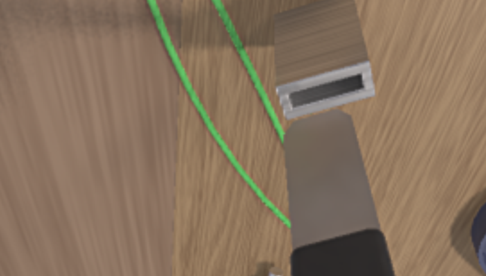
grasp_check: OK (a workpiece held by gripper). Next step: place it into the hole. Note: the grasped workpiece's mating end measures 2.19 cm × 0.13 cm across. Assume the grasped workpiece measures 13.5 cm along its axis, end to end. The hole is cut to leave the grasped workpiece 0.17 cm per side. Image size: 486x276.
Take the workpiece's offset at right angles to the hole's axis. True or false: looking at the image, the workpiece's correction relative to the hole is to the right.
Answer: True
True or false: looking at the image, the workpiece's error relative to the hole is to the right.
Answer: False
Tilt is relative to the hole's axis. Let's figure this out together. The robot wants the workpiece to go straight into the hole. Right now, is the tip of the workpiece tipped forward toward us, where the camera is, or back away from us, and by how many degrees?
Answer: Back away from us, 3 degrees.
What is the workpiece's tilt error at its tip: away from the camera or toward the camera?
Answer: The tip is off by 3° away from the camera.
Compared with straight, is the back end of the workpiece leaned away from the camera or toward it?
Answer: Toward the camera
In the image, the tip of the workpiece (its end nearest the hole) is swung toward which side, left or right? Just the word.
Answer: left
